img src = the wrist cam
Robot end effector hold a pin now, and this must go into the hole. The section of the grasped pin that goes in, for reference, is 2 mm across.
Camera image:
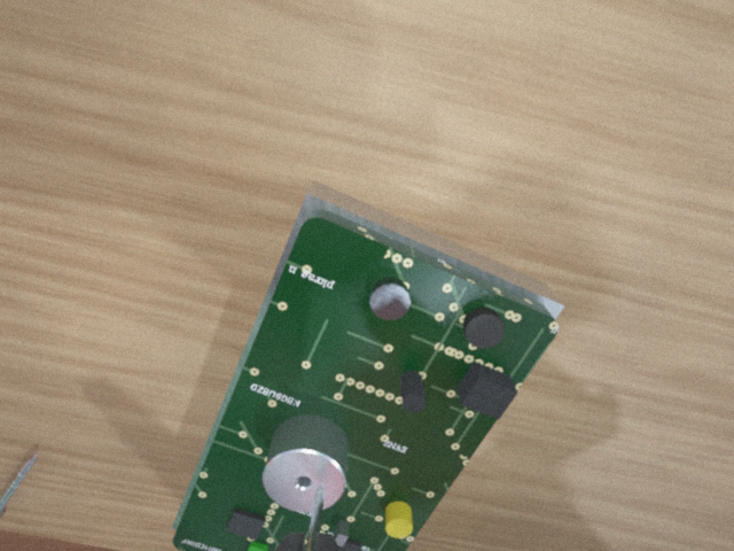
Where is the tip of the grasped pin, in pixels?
(321, 482)
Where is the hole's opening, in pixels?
(303, 483)
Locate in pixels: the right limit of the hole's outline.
(311, 484)
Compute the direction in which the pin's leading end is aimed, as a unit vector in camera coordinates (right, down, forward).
[0.03, -0.39, 0.92]
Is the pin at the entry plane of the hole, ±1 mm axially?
Yes
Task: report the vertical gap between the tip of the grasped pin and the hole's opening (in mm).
0.2 mm
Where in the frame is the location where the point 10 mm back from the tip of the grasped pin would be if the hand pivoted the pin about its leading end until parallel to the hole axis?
(316, 524)
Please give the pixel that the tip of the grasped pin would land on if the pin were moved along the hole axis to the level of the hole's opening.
(321, 481)
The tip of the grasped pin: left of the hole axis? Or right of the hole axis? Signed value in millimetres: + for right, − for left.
3.6
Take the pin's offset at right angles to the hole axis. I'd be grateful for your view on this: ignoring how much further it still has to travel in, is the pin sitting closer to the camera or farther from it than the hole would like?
closer
